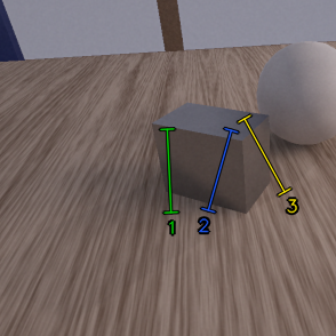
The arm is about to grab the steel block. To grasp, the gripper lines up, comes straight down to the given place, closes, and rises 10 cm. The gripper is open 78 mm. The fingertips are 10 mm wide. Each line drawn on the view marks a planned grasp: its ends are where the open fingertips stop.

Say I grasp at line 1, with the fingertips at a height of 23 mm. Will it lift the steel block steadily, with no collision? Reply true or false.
false
